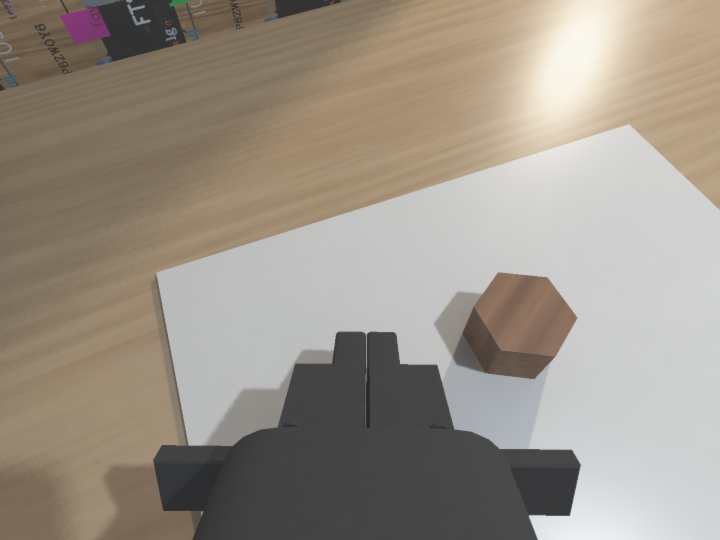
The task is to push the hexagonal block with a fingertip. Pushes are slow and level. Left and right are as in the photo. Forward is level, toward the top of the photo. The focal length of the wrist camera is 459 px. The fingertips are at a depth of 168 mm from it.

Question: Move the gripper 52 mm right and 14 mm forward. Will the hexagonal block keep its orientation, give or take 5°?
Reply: Yes.

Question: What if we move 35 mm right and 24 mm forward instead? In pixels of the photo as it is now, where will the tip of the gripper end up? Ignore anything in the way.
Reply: [455, 300]

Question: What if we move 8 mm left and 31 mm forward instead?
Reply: [345, 284]
